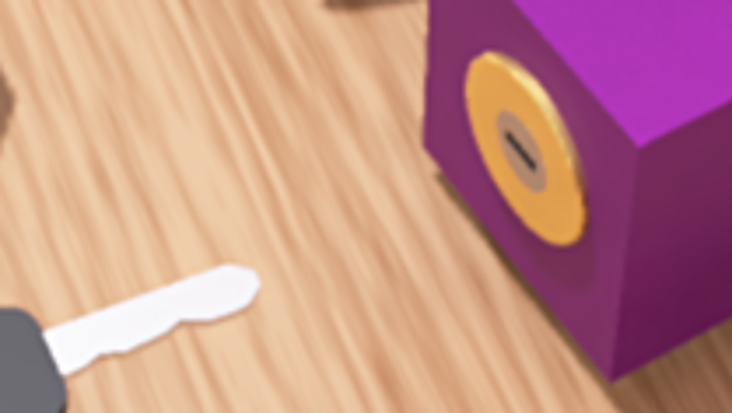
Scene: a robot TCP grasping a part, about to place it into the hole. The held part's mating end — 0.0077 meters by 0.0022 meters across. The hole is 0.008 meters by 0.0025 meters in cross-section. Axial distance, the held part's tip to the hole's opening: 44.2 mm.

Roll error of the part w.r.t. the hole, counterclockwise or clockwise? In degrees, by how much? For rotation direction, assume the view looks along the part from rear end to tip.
Unclear from this view: somewhere between 8.0° clockwise and 23.0° counterclockwise. A closer look or another angle would help.
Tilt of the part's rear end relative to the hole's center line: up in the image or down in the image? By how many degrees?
Up, 6.0°
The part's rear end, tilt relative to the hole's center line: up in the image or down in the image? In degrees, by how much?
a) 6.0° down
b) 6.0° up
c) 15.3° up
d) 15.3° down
b
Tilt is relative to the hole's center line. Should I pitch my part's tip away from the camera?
Yes.
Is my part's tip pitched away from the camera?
No.
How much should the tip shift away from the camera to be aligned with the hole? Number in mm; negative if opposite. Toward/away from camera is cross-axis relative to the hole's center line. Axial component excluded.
-7
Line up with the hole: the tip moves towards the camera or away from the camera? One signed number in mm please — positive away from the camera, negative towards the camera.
-7
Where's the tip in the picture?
(256, 282)
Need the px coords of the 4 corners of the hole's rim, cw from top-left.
(506, 128), (536, 164), (535, 175), (506, 138)
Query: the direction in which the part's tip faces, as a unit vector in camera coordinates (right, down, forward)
[0.91, -0.28, 0.31]
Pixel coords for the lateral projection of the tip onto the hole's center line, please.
(269, 278)
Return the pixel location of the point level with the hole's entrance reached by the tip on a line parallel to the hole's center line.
(505, 157)
